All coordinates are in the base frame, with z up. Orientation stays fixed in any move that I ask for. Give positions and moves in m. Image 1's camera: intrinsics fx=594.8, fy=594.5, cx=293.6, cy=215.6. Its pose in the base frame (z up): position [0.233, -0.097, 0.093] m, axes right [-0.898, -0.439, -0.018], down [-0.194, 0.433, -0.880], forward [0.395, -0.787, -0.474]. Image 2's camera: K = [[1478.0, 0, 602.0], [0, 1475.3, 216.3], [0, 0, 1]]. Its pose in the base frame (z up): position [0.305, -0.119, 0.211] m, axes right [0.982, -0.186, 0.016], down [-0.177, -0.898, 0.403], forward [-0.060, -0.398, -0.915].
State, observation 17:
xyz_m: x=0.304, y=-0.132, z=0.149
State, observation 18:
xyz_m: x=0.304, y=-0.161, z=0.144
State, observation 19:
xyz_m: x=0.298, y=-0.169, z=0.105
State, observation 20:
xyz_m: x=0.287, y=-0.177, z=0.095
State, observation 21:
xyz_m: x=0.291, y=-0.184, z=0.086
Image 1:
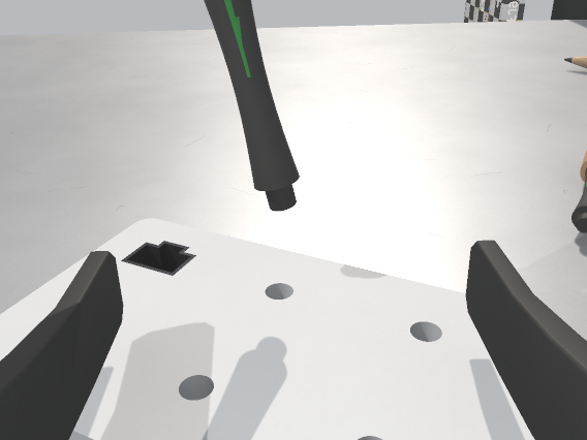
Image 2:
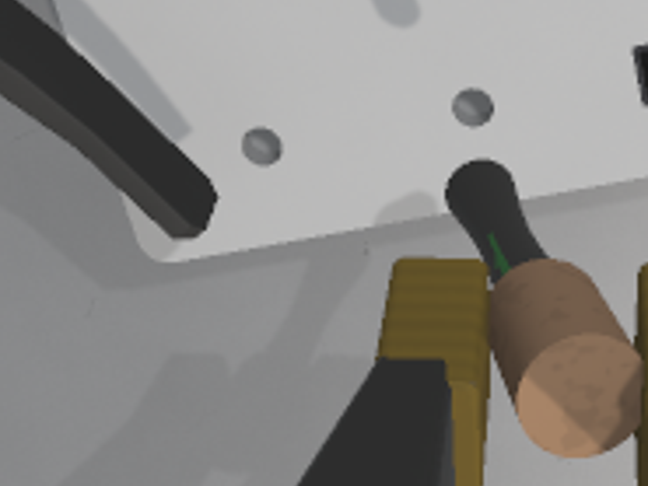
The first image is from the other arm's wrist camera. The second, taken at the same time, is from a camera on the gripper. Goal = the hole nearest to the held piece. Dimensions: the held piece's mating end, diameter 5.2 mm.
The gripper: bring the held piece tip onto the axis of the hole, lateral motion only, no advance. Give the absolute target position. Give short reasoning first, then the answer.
Now at x=0.291, y=-0.184, z=0.086
Move by x=0.000, y=0.004, z=0.000
x: 0.291 + 0.000 = 0.291
y: -0.184 + 0.004 = -0.180
z: 0.086 + 0.000 = 0.086
Answer: x=0.291, y=-0.180, z=0.086
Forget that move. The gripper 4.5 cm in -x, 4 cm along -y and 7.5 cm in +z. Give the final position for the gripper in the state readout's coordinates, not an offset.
x=0.246, y=-0.224, z=0.161
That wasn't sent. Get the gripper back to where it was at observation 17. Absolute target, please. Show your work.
Now at x=0.291, y=-0.184, z=0.086
Move by x=0.013, y=0.052, z=0.063
x: 0.291 + 0.013 = 0.304
y: -0.184 + 0.052 = -0.132
z: 0.086 + 0.063 = 0.149
Answer: x=0.304, y=-0.132, z=0.149
